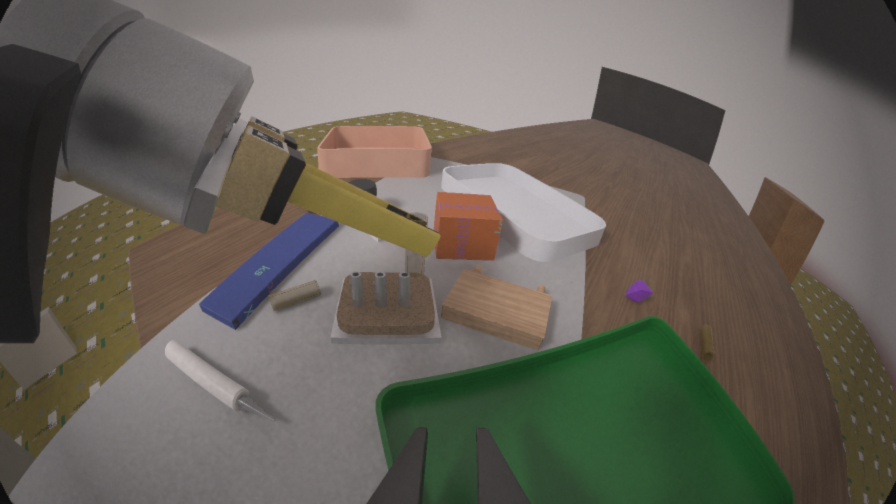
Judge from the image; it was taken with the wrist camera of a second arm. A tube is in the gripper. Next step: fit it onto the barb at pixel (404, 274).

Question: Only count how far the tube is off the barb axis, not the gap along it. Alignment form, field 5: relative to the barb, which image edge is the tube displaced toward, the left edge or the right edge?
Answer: Right edge

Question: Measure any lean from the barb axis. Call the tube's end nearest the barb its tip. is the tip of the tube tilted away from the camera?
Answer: yes

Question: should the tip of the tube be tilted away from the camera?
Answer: no
